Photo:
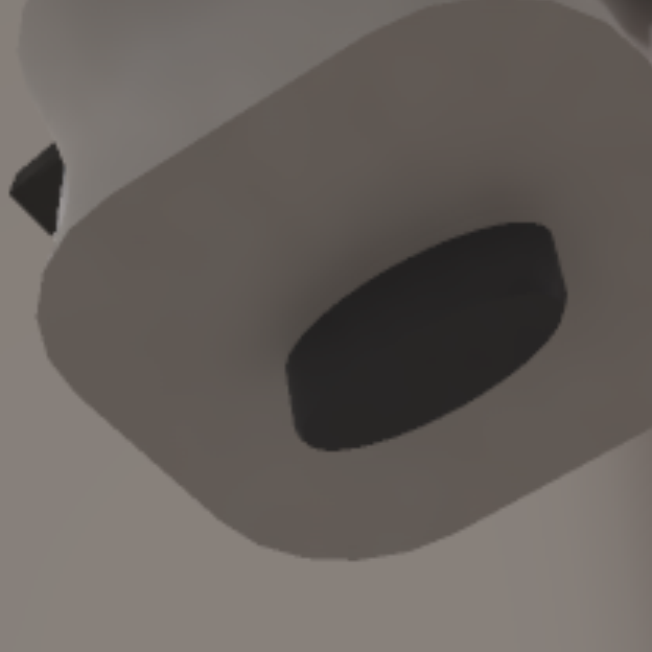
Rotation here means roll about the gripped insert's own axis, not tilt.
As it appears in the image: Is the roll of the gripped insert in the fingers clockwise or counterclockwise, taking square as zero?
Clockwise

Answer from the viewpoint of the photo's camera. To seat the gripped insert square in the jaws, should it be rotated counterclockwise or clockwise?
Counterclockwise
